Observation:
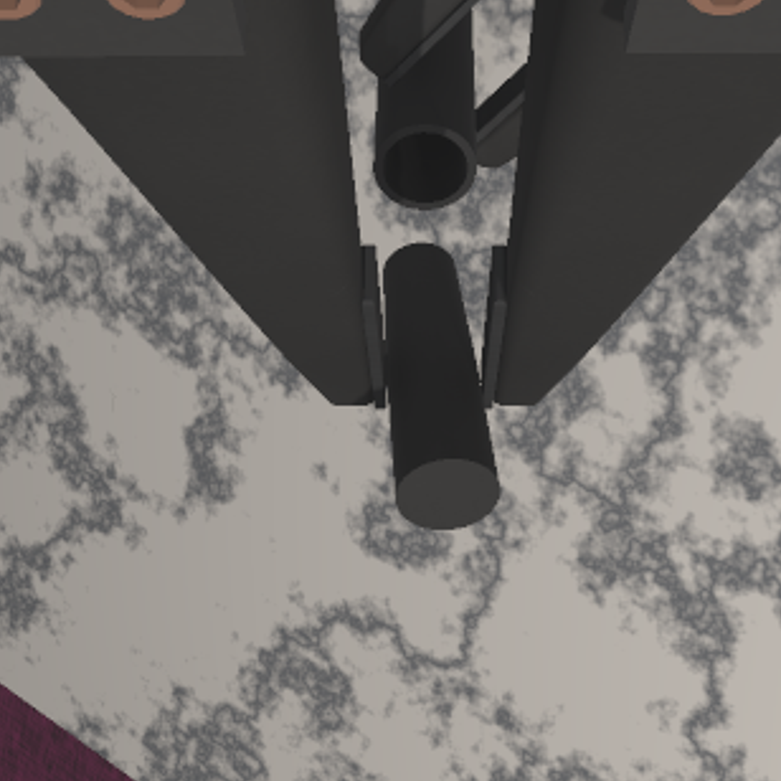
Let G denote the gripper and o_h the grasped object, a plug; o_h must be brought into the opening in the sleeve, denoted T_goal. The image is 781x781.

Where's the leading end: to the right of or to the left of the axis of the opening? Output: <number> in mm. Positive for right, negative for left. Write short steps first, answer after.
Leading end at [419, 272], opening at [425, 168]
Gap along the axis ≈ 22.7 mm
Pushed straight in, it lands at [420, 177]
Its miss has a component of 4.5 px left
Scale that way ≈ 6.34 px/mm
Offset = 4.5 / 6.34 = 0.7 mm
Final answer: -0.7

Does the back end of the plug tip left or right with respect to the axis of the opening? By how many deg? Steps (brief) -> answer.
Leading end at [419, 272]
30 mm back along its center line: [437, 414]
If it were straight, that would be at [417, 419]
The difference has a component of 20.1 px right
At about 7.53 px/mm, that's 20.1 / 7.53 = 2.7 mm
Its back end leans asin(2.7 / 30) = 5° that way, so its leading end points left
Final answer: right, 5 degrees

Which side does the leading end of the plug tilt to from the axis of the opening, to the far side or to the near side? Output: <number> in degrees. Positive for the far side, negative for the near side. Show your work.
If it were straight, the plug would be seen about 40° from end-on
It's seen about 39° from end-on
Its back end leans 40 - 39 = 1° to the near side, so its leading end points to the far side
Final answer: 1

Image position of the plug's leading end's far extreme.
[419, 300]

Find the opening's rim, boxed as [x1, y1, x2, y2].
[382, 132, 467, 202]

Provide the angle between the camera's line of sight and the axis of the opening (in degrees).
36 degrees

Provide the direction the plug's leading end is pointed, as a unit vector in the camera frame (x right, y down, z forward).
[-0.07, -0.73, 0.68]

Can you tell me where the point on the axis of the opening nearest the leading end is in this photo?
[424, 262]

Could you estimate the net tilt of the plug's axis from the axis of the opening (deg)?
5 degrees
